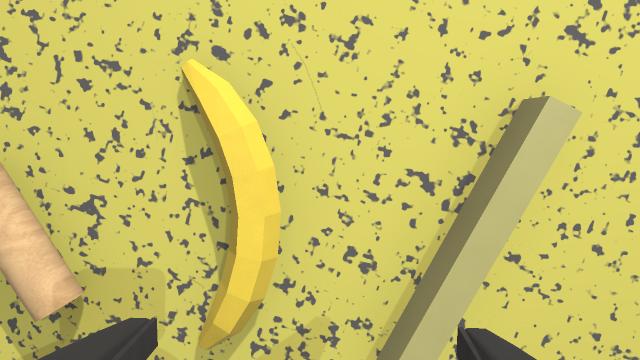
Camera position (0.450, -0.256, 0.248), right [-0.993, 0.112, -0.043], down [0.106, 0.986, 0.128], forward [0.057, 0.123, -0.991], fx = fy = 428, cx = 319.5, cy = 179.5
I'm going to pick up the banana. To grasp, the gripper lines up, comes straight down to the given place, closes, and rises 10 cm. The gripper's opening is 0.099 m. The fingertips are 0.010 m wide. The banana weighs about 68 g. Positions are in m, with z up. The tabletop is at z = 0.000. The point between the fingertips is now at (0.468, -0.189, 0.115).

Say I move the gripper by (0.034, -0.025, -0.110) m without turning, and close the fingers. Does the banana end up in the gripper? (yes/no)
yes

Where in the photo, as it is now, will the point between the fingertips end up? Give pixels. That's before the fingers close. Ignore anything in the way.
(256, 208)

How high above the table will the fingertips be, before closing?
0.005 m

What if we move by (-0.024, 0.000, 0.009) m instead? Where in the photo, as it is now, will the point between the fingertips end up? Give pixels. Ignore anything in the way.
(380, 343)

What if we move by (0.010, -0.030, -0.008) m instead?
(268, 244)

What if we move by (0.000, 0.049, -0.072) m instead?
(327, 358)

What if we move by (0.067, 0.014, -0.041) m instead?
(165, 332)
